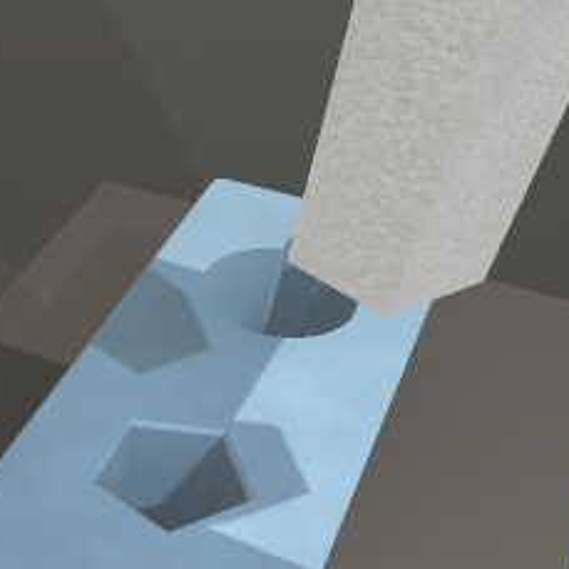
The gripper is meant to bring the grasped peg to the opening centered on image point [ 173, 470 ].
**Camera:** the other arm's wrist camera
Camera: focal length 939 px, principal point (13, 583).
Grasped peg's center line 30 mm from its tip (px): (458, 41)
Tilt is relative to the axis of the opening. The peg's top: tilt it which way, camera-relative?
Away from the camera.
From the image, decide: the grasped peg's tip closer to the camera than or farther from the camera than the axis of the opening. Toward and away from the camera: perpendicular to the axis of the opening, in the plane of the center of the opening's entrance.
Farther
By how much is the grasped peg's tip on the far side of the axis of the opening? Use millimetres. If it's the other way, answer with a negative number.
8.0
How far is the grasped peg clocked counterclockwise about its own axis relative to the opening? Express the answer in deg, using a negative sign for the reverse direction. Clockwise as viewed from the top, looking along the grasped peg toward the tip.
-2
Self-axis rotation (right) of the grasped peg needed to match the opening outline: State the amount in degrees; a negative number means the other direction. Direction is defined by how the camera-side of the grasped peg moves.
2
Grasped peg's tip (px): (382, 251)
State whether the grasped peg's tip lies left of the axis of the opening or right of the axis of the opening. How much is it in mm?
Right, 23.5 mm
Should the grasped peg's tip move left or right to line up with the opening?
Left
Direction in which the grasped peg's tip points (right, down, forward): [0.02, 0.56, 0.83]
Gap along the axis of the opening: 44.5 mm
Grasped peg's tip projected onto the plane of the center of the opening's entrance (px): (307, 470)
